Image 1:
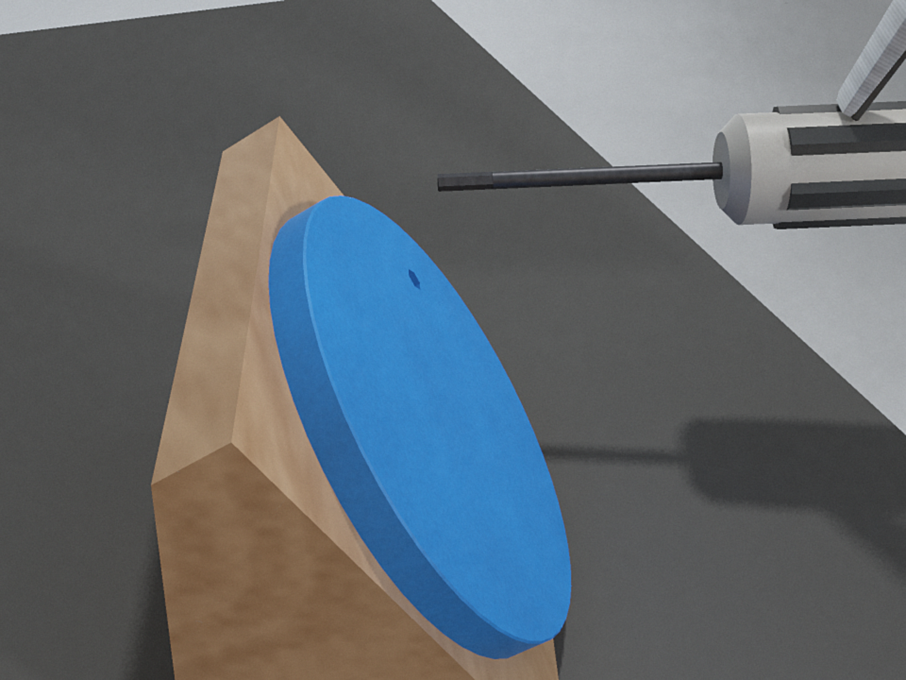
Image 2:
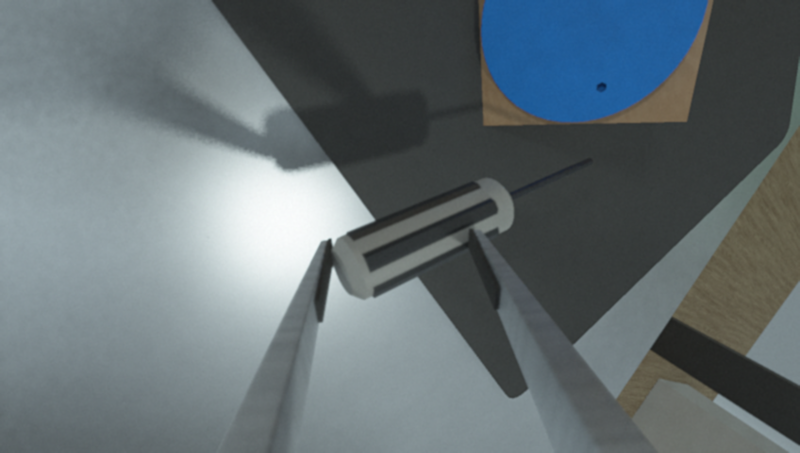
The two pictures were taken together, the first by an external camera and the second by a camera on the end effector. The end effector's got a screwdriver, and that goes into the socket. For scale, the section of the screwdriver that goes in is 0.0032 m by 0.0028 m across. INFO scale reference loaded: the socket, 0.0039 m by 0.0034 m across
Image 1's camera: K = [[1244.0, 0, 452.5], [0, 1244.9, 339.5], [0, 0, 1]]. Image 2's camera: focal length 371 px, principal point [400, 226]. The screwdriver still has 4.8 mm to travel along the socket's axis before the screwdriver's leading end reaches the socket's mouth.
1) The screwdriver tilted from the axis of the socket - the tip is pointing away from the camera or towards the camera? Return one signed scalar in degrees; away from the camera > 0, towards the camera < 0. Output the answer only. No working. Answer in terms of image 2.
-3
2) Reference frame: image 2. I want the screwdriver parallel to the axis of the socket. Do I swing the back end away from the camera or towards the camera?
towards
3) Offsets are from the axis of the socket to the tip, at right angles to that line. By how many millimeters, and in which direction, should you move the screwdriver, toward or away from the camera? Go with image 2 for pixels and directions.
28 mm toward the camera
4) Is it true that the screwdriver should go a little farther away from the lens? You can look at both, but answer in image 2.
No
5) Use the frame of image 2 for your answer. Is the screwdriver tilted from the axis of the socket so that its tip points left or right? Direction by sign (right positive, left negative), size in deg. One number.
31
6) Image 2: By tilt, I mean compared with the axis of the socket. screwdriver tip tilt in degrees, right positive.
31
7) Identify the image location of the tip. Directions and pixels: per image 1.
[437, 182]
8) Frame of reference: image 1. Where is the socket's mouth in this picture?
[414, 279]
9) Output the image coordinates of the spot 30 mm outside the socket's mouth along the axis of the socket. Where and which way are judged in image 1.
[574, 191]
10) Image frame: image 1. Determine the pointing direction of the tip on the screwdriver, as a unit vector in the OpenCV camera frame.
[-1.00, 0.04, -0.01]
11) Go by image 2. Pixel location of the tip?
[590, 161]
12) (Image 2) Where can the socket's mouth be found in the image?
[601, 87]
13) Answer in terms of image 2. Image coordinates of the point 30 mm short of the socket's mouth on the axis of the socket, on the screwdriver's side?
[596, 105]
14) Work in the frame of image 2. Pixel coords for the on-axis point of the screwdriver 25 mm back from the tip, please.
[549, 179]
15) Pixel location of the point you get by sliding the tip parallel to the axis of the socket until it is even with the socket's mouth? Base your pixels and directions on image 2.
[590, 157]
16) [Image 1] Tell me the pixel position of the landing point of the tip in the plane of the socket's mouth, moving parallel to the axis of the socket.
[415, 195]
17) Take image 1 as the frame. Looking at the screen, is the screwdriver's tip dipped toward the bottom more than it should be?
No
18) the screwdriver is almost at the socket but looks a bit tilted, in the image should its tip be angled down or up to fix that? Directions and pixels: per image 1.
its tip should be angled down.
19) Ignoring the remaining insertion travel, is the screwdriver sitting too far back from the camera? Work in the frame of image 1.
Yes.
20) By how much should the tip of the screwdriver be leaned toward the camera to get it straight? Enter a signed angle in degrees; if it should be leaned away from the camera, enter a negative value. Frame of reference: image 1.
-16°
